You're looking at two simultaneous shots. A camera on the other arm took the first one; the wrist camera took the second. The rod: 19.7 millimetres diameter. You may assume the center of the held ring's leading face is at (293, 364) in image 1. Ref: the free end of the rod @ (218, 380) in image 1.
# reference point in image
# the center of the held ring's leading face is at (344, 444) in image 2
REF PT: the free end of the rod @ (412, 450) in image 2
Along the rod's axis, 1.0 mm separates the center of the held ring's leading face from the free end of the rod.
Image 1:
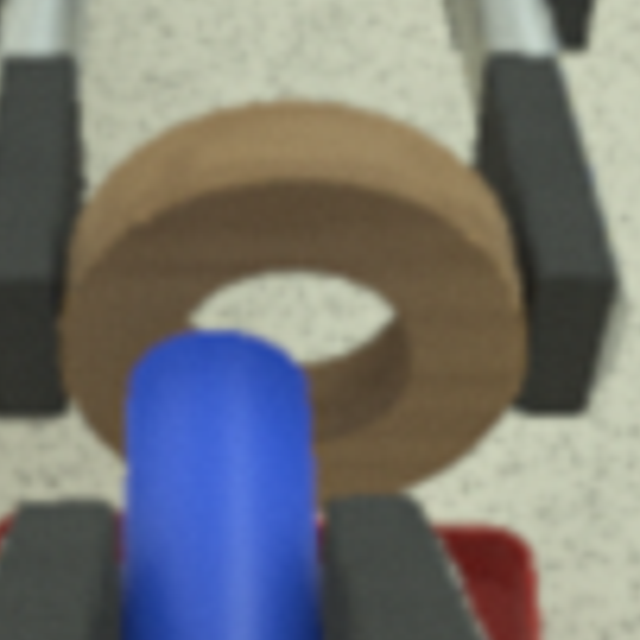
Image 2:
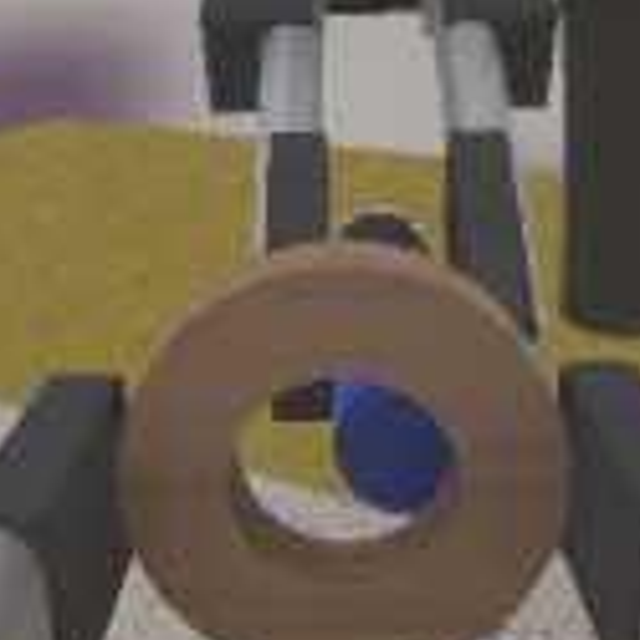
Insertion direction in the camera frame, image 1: [0.00, 0.81, -0.58]
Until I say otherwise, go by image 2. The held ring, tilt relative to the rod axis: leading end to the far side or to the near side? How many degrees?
Near side, 1°
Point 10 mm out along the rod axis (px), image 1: (217, 317)
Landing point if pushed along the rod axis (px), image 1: (294, 370)
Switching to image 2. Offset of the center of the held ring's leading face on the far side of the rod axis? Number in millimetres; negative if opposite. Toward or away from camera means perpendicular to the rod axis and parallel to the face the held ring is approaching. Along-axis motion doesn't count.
-2.1
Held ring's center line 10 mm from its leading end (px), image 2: (343, 475)
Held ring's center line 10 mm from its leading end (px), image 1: (292, 303)
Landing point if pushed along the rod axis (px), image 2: (344, 441)
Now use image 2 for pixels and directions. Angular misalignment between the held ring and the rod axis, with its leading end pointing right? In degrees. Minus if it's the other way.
1
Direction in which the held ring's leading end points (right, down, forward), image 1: [-0.02, 0.80, -0.60]
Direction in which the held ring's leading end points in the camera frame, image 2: [0.01, -0.38, 0.93]
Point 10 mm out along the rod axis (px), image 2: (417, 480)
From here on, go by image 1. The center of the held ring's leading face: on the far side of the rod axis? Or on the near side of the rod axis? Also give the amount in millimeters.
Near side, 1.2 mm
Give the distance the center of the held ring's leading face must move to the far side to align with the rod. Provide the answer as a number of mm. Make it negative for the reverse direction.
1.2
